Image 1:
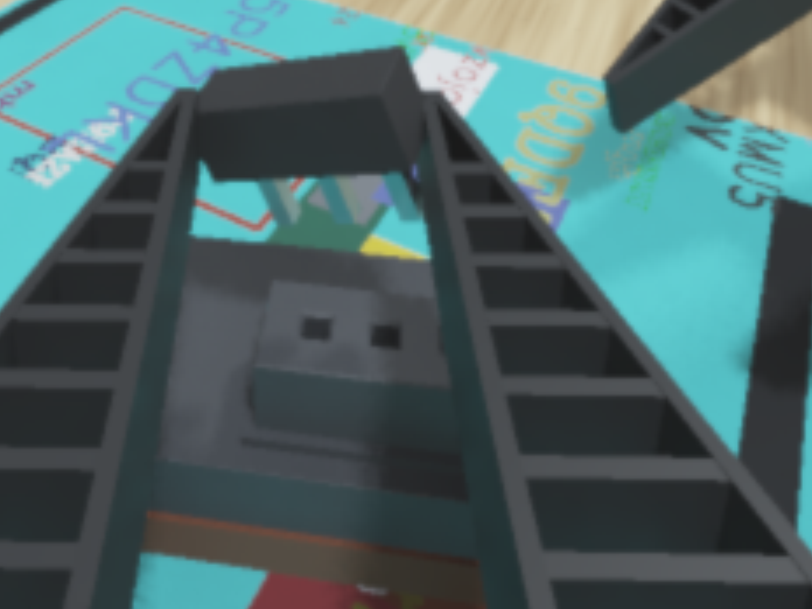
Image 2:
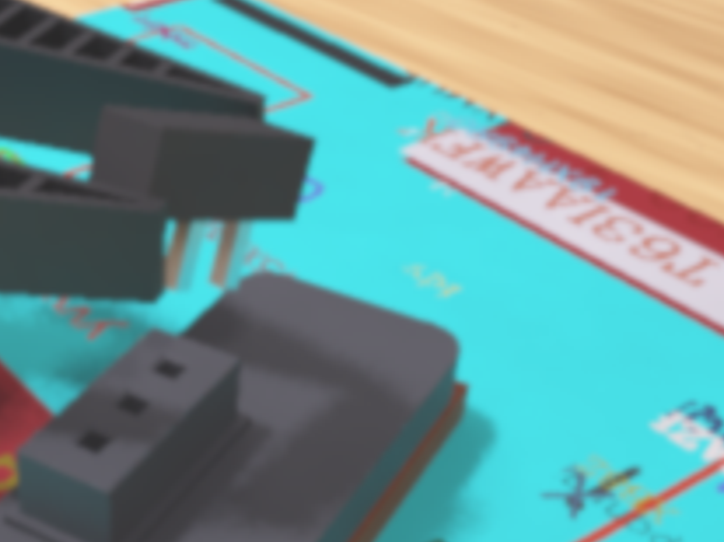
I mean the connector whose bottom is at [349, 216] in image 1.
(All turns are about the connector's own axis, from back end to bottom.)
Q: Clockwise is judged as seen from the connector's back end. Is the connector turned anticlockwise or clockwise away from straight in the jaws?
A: clockwise
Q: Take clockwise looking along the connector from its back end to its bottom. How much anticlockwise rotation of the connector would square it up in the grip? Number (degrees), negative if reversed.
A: 22.5
